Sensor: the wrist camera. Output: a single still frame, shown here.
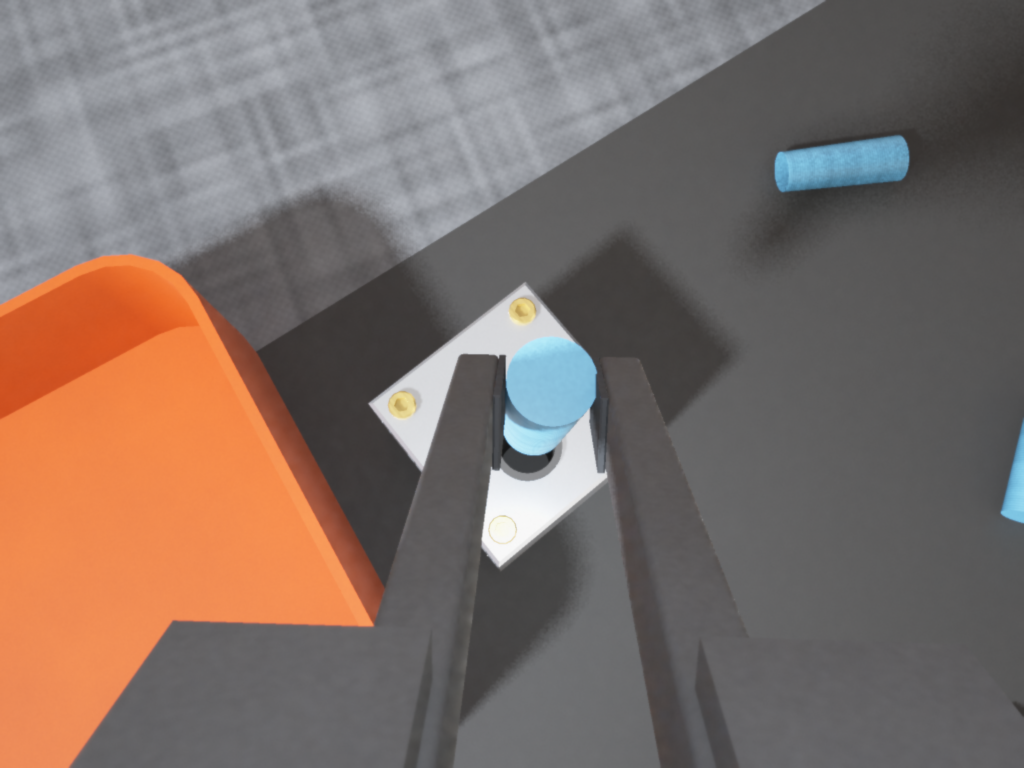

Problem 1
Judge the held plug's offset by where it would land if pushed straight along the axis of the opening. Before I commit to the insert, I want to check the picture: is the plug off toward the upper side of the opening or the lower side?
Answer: It's off toward the lower side in the picture.
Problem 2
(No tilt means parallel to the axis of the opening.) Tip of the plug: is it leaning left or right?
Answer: Left.
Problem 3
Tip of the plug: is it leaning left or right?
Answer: Left.
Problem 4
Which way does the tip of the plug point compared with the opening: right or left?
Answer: Left
